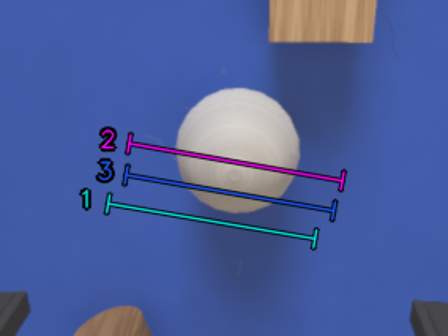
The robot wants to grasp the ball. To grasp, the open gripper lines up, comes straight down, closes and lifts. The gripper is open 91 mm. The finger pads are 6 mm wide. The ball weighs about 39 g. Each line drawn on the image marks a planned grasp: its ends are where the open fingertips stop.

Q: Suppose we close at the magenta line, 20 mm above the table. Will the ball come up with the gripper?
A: Yes.
